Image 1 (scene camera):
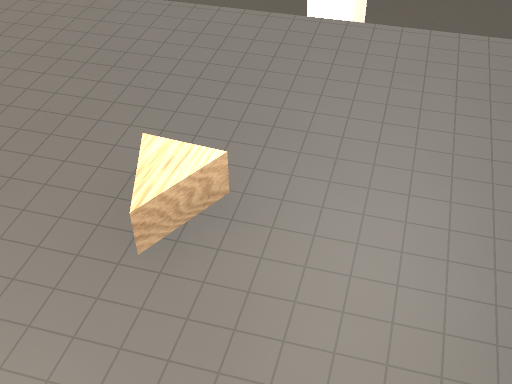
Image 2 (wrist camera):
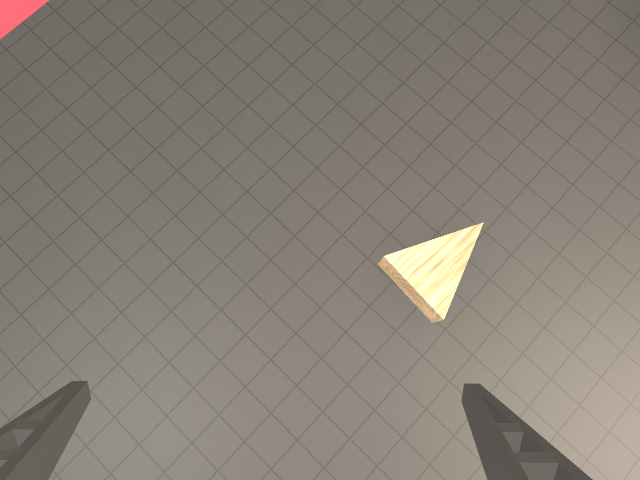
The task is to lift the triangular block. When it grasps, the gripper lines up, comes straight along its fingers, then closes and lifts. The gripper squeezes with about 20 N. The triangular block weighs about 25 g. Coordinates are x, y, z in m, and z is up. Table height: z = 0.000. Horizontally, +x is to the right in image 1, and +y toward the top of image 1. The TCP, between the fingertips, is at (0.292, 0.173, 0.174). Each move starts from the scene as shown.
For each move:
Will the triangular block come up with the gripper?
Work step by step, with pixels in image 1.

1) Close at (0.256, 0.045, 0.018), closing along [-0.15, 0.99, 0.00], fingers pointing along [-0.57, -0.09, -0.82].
Open fingertips: (173, 166) and (184, 313)
Their height above the table: 0.018 m
Way in: a finger hits the triangular block at (190, 147).
Answer: No

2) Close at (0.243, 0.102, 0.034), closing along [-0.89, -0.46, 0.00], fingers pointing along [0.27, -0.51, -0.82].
Open fingertips: (70, 159) and (245, 108)
Their height above the table: 0.034 m
Way in: clear.
Between the pads: nothing. They close 0.005 m short of it.
Answer: No
